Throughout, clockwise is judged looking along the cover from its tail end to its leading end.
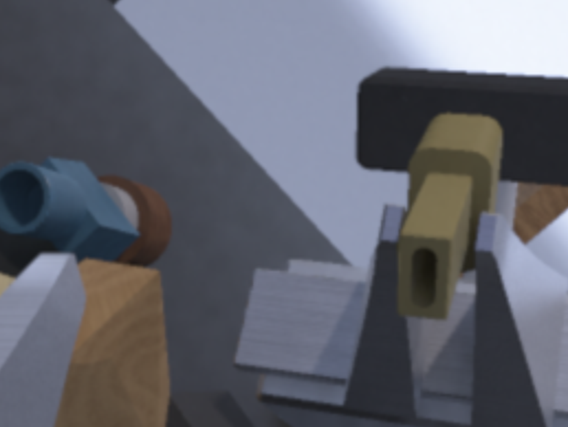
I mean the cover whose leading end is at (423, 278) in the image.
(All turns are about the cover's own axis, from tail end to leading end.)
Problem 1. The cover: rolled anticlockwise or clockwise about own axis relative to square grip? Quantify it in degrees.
0°
